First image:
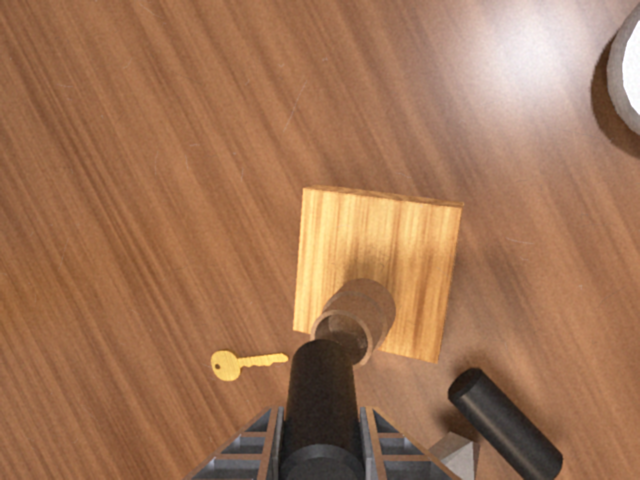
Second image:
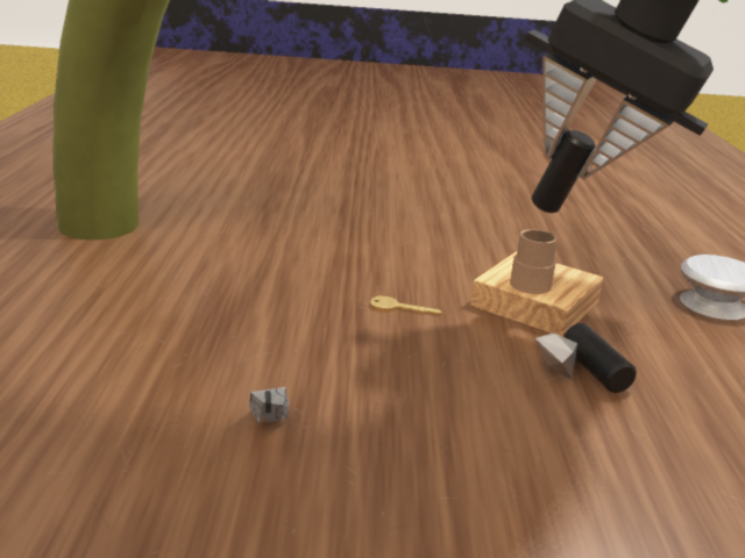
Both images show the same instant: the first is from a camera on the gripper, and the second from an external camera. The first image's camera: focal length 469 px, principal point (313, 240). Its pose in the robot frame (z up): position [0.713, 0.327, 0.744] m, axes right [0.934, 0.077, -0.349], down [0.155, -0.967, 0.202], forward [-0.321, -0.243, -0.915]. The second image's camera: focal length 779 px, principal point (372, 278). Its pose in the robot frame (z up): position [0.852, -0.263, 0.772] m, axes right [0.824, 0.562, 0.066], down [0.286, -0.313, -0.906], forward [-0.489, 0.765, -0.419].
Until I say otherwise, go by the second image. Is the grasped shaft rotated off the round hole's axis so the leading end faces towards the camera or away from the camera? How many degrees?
away, 10°
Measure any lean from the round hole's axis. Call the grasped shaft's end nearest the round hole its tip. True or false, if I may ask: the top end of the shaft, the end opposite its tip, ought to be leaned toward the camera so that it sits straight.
False
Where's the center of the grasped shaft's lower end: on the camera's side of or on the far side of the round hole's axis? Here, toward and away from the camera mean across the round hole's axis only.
far side
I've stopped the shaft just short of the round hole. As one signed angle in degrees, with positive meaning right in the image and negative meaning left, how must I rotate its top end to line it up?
-18°
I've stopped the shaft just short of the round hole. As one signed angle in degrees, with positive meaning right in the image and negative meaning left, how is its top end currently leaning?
18°
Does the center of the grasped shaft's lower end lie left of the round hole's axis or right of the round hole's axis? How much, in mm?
0 mm
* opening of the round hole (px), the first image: (340, 340)
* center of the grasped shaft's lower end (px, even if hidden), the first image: (321, 363)
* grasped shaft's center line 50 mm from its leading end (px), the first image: (321, 466)
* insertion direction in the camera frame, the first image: [0.35, -0.20, 0.92]
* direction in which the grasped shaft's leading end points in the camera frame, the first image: [0.02, -0.29, 0.96]
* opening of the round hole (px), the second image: (538, 236)
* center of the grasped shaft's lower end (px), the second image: (544, 205)
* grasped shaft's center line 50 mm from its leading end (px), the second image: (577, 145)
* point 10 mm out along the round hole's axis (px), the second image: (540, 223)
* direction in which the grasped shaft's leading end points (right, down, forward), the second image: [-0.31, 0.74, 0.59]
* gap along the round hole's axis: 23 mm
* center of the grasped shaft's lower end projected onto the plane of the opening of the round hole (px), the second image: (539, 235)
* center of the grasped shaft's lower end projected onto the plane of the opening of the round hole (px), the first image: (340, 338)
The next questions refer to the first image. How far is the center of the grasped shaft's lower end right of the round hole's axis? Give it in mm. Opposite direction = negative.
0
